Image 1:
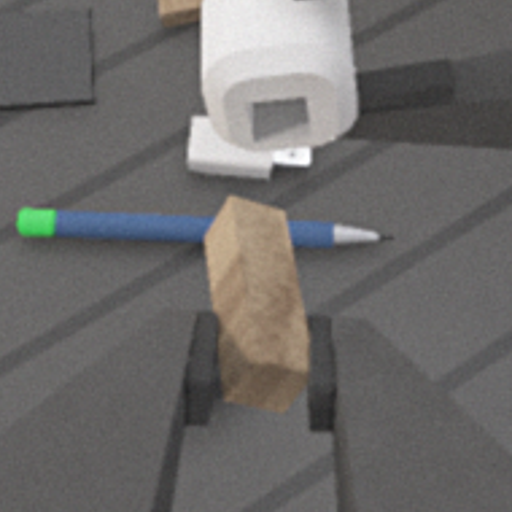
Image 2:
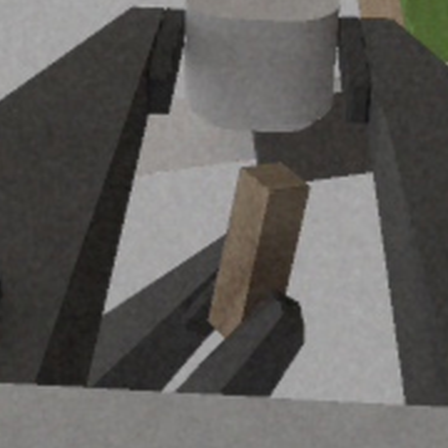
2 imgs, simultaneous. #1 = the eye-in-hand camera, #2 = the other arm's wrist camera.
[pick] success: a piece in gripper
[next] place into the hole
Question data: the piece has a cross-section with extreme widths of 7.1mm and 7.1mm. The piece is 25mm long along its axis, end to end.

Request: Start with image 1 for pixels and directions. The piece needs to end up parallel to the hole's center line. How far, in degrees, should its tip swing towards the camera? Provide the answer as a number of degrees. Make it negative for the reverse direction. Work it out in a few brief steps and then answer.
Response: Tip at (244, 223)
20 mm back along its center line: (264, 351)
If it were straight, that would be at (247, 370)
The difference has a component of 15.1 px towards the camera
At about 4.68 px/mm, that's 15.1 / 4.68 = 3.2 mm
Its tail end leans asin(3.2 / 20) = 9° that way, so its tip points away from the camera
=> 9
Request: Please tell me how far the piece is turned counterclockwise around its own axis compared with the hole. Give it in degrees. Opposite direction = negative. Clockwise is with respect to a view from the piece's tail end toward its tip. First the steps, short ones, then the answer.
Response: Across its tip, its midline runs from (217, 215) to (270, 230)
Matched to the hole, that would run from (214, 228) to (273, 217)
So it's rolled about 35° clockwise
=> -35
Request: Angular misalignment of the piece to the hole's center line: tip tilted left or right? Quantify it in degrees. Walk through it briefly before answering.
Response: Tip at (244, 223)
20 mm back along its center line: (264, 351)
If it were straight, that would be at (247, 370)
The difference has a component of 17.3 px right
At about 9.29 px/mm, that's 17.3 / 9.29 = 1.9 mm
Its tail end leans asin(1.9 / 20) = 5° that way, so its tip points left
=> 5 degrees left
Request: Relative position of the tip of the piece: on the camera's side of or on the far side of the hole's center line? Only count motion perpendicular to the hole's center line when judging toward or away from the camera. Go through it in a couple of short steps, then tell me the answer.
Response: Image 1: tip at (244, 223), hole at (279, 120)
Image 2: tip at (275, 175), hole at (266, 103)
Let g be the gap along the axis, d the offset away from image 1's camera, and s the offset to the right in image 1
s ≈ -4.7 mm
In image 1 it looks 11.8 mm out along the axis: 0.75 g + 0.67 d + 0.01 s = 11.8
In image 2 it looks 1.7 mm across the axis (right is positive): 0.99 d + 0.12 s = 1.7
Solving: g = 13.8 mm, d = 2.3 mm
=> far side
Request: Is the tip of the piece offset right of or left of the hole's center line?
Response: left
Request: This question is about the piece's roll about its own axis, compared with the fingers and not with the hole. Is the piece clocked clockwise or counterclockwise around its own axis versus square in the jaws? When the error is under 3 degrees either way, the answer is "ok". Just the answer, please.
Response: clockwise
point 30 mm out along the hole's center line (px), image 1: (289, 327)
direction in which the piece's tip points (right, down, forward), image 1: [-0.11, -0.71, 0.69]
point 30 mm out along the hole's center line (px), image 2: (257, 293)
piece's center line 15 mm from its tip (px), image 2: (254, 270)
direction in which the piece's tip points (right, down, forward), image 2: [0.19, -0.94, -0.27]
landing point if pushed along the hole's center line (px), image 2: (280, 85)
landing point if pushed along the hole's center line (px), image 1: (242, 134)
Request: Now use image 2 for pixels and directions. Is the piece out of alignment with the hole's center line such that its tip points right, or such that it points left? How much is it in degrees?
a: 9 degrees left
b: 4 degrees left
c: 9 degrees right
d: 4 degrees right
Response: c
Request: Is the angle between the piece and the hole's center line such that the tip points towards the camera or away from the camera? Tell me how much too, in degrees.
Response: 7 degrees away
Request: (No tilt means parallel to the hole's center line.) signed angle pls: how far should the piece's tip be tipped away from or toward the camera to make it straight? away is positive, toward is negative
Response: -7°
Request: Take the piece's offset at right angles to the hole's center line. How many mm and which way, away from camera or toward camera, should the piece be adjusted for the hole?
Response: 5.0 mm toward the camera.
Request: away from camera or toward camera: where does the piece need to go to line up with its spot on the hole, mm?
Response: toward camera, 5.0 mm
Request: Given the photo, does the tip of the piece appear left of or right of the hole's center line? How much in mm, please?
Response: 1.7 mm right
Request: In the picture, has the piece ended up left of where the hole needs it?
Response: No
